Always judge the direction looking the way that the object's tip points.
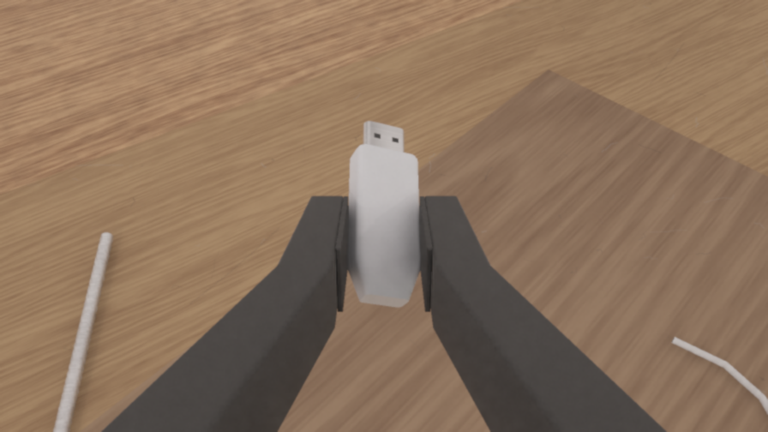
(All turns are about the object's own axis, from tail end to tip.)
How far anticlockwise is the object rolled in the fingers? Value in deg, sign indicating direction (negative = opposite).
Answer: -22.2

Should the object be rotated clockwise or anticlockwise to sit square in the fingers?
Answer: Anticlockwise
